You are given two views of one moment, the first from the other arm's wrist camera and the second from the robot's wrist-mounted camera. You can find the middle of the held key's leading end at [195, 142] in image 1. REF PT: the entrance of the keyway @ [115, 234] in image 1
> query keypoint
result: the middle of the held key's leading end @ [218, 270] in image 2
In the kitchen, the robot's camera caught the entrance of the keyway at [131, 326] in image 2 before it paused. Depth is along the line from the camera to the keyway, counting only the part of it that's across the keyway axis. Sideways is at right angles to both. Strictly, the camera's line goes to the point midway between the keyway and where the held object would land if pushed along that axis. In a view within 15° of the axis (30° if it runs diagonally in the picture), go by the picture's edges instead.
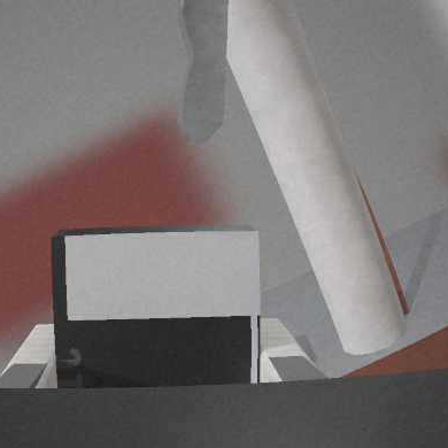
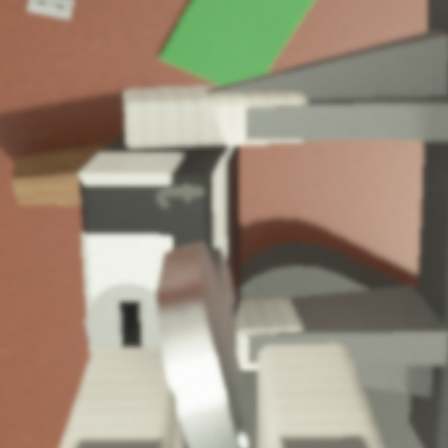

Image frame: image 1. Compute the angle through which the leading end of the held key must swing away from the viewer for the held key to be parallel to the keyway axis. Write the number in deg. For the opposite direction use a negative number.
-7.6

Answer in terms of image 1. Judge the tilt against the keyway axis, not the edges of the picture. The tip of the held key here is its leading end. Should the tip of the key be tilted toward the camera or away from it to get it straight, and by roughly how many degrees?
Toward the camera, 7.6°

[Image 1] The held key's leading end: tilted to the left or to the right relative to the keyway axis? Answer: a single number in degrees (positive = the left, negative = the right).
4.9

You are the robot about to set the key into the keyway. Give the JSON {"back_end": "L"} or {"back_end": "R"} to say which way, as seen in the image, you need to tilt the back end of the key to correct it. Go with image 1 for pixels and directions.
{"back_end": "L"}

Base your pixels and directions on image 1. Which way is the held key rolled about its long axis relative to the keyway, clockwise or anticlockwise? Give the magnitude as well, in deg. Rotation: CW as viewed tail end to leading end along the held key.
Anticlockwise, 13.8 deg

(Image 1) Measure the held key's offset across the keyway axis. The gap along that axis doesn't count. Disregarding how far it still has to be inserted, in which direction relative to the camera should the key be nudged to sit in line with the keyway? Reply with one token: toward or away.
away

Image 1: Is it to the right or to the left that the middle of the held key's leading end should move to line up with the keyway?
Left

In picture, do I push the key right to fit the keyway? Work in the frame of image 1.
No
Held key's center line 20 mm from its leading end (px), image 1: [202, 18]
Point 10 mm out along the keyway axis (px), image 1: [114, 177]
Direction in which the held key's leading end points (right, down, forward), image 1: [-0.06, 0.98, 0.20]
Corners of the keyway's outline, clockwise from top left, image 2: [118, 299], [140, 300], [143, 352], [121, 351]
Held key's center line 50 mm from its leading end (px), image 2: [221, 430]
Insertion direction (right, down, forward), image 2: [0.11, -0.38, 0.92]
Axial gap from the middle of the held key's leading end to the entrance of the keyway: 12 mm
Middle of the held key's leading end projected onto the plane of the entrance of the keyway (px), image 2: [229, 241]
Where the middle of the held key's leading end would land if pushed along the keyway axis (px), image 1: [198, 222]

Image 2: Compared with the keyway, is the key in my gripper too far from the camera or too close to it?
It's too close to the camera.

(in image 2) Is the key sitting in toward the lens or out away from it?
in

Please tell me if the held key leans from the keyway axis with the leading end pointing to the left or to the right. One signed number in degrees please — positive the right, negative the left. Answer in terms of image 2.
-4.7

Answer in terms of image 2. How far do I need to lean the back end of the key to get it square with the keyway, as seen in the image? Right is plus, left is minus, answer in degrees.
-4.7°
